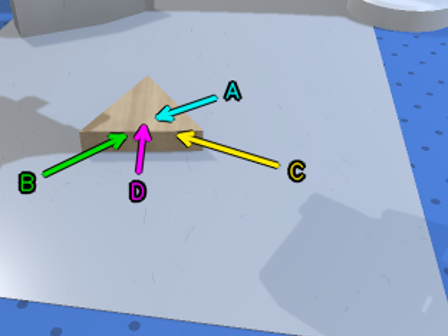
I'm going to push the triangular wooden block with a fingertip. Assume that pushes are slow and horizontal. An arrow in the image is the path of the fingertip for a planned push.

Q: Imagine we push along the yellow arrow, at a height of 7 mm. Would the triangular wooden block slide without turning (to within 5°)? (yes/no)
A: yes
